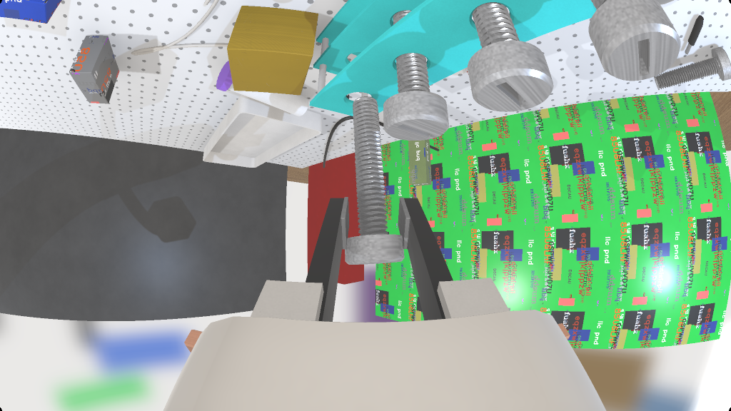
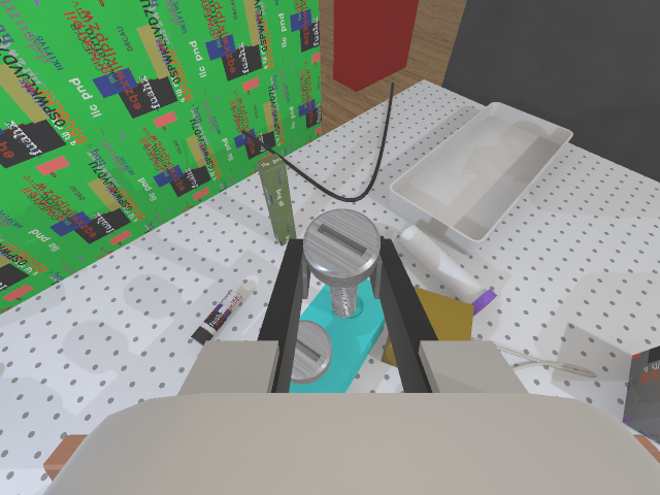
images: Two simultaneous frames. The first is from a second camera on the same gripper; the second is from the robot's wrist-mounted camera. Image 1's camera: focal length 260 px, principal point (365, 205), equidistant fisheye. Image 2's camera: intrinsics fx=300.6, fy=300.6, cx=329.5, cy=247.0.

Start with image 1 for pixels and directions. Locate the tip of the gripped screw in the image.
(365, 103)

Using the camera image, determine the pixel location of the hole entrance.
(358, 99)

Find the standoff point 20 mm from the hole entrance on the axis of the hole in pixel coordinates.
(358, 127)

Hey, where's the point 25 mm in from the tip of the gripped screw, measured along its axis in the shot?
(367, 137)

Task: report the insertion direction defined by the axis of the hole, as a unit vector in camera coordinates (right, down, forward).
[0.00, -1.00, 0.09]

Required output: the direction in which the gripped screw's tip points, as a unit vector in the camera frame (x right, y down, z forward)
[-0.05, -0.97, 0.24]

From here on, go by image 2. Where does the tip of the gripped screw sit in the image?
(344, 306)

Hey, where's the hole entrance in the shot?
(349, 305)

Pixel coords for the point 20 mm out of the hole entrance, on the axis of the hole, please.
(351, 291)

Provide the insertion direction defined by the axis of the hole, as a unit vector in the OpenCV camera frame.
[0.00, 0.58, 0.82]

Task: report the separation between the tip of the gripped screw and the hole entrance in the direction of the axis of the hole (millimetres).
4.6 mm

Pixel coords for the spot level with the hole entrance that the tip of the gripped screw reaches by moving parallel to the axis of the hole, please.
(343, 309)

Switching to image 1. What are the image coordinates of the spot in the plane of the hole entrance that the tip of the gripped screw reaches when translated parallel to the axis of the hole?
(365, 97)

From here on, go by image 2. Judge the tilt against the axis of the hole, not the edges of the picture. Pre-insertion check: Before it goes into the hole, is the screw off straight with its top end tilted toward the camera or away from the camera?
Its top end is tilted 9° toward the camera.

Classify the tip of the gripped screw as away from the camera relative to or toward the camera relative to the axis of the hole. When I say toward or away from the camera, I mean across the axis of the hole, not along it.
Toward

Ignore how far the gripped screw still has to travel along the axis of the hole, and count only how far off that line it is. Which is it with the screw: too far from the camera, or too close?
Too close to the camera, 3.7 mm.

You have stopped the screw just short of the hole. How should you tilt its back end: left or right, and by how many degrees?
Right, 2°
